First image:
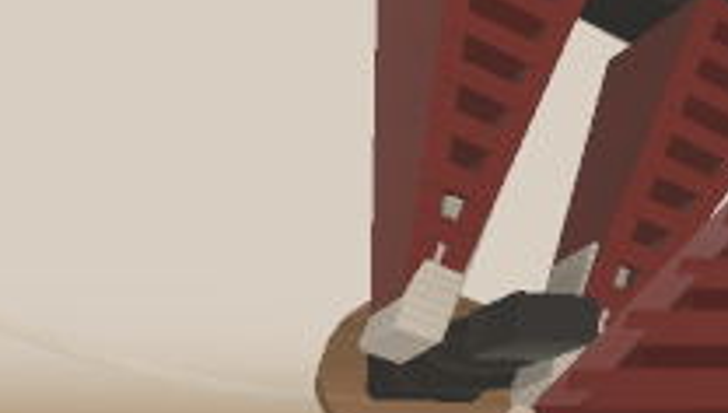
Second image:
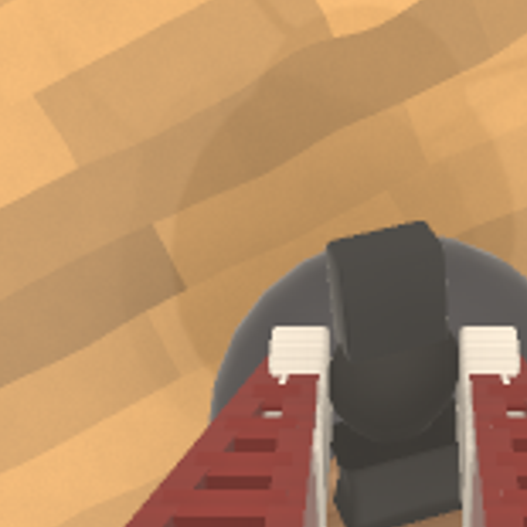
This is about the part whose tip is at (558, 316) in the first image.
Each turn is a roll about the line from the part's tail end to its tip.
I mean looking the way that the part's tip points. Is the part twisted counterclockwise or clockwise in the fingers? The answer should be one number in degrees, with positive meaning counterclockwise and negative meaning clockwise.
-19
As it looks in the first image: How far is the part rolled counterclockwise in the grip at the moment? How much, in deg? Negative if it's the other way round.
19
